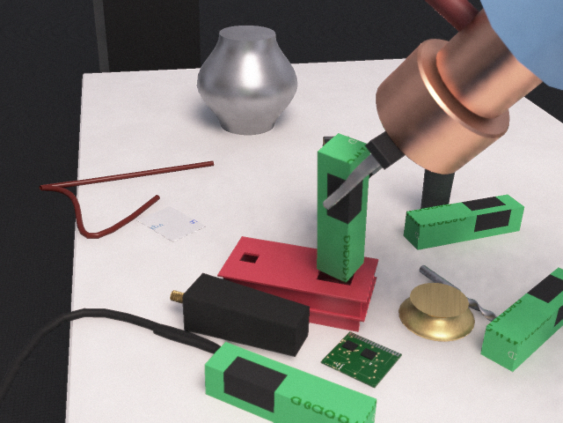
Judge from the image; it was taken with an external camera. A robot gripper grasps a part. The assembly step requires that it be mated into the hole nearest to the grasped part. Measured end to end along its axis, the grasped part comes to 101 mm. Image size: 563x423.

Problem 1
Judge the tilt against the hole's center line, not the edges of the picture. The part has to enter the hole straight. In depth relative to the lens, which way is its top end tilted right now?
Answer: Toward the lens
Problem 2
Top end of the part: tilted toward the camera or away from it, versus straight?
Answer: Toward
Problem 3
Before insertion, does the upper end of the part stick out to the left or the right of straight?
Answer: left
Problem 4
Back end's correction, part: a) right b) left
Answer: a
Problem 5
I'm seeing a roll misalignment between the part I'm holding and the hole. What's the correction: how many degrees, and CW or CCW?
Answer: 20.2° CCW
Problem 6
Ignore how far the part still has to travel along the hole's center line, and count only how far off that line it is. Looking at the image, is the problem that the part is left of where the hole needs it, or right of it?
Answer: It's right of it.
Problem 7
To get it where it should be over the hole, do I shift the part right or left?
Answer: left
